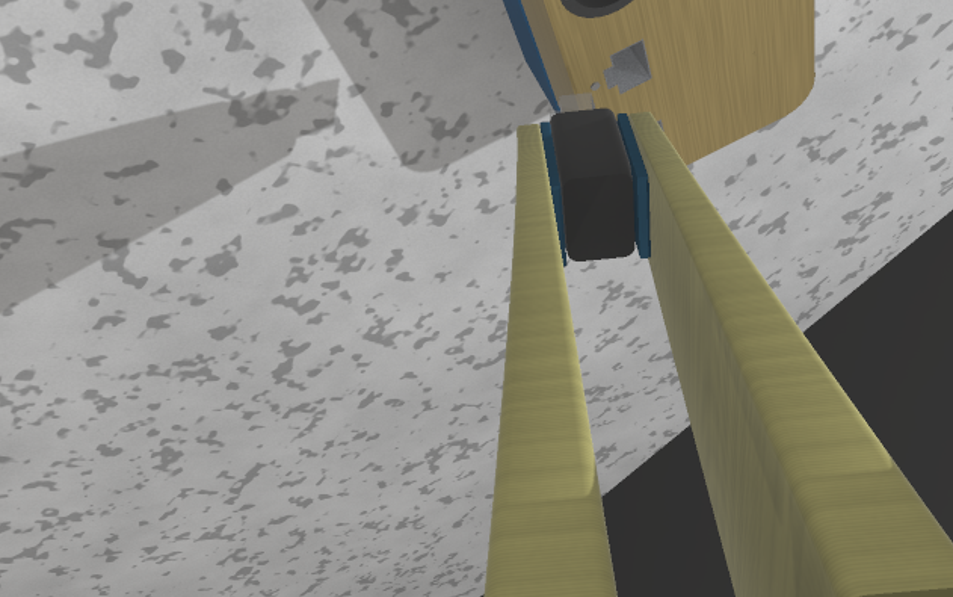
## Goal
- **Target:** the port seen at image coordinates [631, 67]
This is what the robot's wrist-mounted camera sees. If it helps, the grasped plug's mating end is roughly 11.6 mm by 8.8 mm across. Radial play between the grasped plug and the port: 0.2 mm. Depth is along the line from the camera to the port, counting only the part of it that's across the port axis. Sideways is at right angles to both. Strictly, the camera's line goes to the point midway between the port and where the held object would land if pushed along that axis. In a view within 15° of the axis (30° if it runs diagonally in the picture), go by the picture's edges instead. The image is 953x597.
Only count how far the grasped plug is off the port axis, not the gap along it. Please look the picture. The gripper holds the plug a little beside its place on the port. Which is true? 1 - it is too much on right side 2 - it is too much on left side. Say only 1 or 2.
2
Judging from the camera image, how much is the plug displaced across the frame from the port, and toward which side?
15.3 mm toward the left
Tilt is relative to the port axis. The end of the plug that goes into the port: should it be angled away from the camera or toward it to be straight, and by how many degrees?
Toward the camera, 28°
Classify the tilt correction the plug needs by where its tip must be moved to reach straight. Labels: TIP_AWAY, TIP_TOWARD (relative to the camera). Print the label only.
TIP_TOWARD
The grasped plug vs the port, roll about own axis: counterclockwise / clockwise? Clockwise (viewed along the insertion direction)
clockwise
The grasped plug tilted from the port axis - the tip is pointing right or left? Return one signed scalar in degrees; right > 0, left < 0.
6
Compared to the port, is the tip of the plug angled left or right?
Right.
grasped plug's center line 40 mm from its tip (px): (597, 212)
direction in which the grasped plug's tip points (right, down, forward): [-0.01, -0.52, 0.85]
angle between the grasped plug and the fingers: 0°
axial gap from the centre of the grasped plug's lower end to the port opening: 6.0 mm
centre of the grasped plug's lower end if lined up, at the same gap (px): (643, 85)
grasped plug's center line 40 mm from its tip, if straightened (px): (662, 264)
